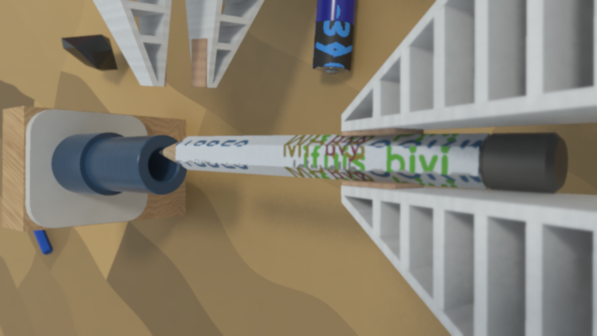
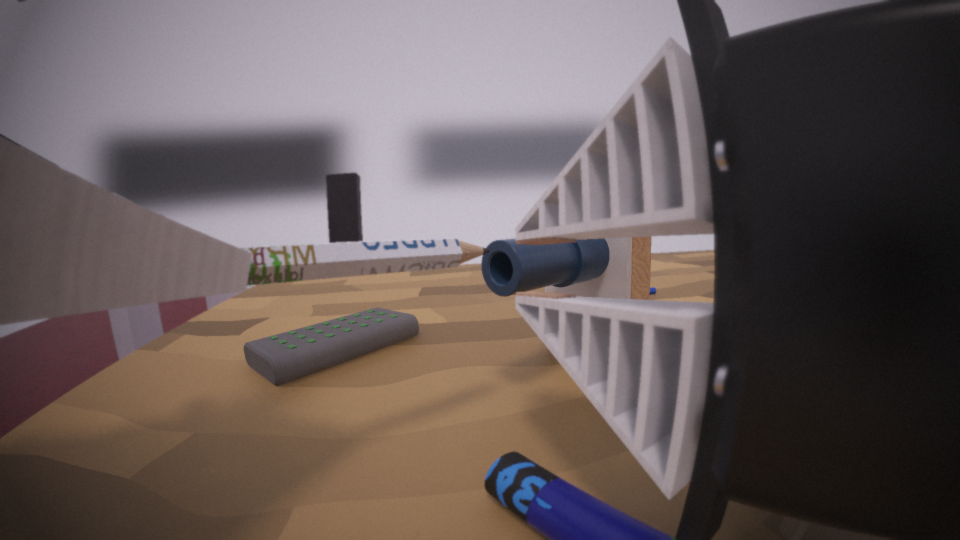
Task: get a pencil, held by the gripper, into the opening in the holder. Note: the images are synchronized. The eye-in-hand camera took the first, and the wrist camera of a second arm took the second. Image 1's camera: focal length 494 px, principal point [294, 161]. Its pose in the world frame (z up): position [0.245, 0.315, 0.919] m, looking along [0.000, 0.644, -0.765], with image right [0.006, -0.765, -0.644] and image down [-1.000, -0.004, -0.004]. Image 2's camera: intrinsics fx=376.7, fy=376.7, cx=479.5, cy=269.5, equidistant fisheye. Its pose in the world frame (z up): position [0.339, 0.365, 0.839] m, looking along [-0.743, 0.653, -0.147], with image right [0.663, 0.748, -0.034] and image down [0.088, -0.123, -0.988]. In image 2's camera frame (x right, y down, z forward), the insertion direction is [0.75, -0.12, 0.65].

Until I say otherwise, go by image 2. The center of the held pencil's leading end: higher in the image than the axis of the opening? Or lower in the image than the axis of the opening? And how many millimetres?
higher, 6.6 mm

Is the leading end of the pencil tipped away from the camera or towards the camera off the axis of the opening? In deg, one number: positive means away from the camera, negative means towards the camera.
-1

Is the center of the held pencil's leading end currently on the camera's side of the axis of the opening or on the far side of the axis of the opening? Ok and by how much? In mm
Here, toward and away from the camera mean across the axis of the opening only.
camera's side, 5.3 mm

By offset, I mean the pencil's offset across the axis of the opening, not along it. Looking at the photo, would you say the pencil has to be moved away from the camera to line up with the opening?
Yes

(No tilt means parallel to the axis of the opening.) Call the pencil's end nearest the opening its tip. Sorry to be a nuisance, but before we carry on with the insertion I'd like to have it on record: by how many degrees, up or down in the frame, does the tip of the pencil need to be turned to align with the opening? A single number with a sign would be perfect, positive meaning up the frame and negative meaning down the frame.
+3°

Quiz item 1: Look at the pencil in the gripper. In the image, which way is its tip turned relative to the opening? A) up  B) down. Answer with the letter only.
B
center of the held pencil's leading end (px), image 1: [160, 152]
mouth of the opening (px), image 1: [164, 164]
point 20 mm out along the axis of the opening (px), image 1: [201, 165]
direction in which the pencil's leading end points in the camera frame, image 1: [-0.73, -0.03, 0.68]
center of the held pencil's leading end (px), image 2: [489, 250]
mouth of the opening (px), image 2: [499, 268]
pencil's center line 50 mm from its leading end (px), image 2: [342, 259]
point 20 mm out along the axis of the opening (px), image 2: [455, 276]
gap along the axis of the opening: 8.6 mm
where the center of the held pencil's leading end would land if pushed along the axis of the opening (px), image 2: [507, 248]
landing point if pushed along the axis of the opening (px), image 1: [145, 152]

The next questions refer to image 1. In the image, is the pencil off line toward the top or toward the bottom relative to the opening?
Toward the top

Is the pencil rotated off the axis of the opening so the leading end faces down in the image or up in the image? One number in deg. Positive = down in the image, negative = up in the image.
-1
